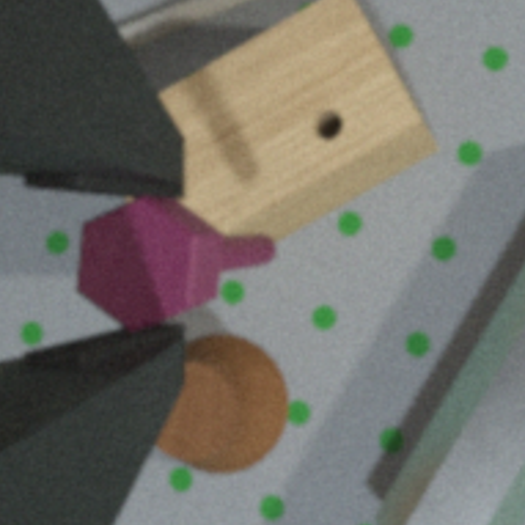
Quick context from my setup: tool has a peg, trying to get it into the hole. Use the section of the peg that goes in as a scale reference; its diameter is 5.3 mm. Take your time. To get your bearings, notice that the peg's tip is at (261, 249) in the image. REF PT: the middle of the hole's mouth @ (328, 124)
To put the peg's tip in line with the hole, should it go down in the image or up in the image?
Up
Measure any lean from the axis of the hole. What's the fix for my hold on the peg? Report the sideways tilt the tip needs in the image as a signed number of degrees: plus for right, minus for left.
2°
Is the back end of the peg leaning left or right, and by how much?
Right, 2°
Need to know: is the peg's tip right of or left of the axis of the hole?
Left
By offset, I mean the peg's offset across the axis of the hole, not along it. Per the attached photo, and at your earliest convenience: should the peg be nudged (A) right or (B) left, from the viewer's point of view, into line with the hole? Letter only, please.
A
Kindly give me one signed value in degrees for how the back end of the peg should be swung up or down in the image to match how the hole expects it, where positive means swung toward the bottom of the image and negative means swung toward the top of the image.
-5°
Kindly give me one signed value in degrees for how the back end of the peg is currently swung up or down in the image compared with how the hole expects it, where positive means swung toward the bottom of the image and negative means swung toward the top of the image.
+5°
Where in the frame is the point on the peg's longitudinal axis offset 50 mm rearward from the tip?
(180, 258)
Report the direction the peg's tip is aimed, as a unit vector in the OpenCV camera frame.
[0.13, -0.01, 0.99]
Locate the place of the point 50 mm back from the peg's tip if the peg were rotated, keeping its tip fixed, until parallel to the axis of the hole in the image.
(169, 226)
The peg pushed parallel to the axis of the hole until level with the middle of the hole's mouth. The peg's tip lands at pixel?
(292, 257)
